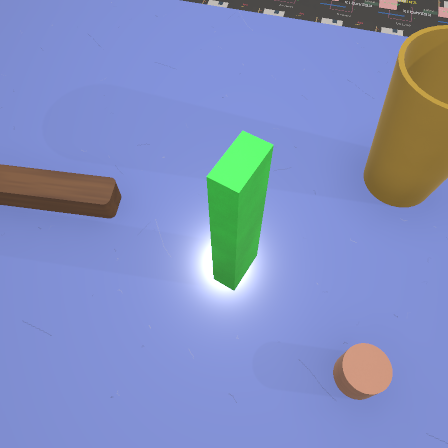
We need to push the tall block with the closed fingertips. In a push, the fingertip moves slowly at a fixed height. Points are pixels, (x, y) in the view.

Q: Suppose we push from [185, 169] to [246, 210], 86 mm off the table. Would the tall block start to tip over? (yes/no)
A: yes
